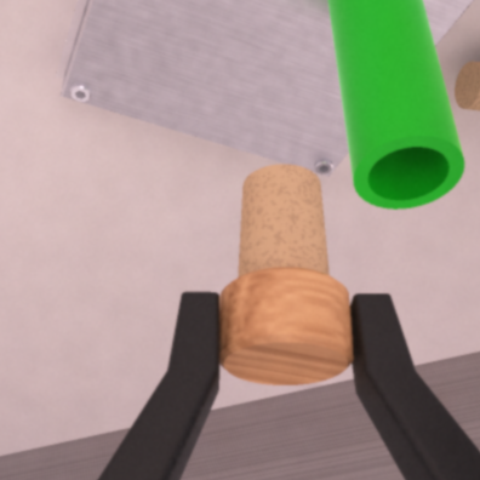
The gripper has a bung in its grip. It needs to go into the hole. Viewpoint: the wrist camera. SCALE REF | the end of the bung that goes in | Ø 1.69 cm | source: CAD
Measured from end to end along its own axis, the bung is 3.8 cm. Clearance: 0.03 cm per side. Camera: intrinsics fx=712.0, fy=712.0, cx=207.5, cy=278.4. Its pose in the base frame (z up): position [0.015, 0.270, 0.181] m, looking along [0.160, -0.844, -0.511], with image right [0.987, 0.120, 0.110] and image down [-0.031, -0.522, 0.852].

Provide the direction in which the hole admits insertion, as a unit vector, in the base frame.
[0.12, -0.03, -0.99]
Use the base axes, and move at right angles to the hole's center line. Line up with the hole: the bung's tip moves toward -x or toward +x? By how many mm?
+x, 29.8 mm
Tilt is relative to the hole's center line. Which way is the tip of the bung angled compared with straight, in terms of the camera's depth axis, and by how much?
Toward the camera, 6°
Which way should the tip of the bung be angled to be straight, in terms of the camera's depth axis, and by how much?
Away from the camera, 6°
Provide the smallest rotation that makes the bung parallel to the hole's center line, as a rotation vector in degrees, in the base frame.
[-7, 0, -1]
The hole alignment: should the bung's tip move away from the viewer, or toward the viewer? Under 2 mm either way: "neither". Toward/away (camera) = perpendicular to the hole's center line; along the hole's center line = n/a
away
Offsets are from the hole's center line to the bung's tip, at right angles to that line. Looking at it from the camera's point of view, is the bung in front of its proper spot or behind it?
front
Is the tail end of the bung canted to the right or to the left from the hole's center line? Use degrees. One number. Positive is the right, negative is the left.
-3
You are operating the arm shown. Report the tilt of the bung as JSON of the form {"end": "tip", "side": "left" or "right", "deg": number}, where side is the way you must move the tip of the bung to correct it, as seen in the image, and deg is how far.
{"end": "tip", "side": "left", "deg": 3}
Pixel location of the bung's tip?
(281, 187)
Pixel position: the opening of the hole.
(408, 174)
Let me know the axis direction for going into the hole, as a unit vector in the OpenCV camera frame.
[0.01, -0.83, 0.56]
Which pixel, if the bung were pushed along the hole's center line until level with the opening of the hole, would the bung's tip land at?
(278, 144)
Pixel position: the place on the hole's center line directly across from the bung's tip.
(416, 216)
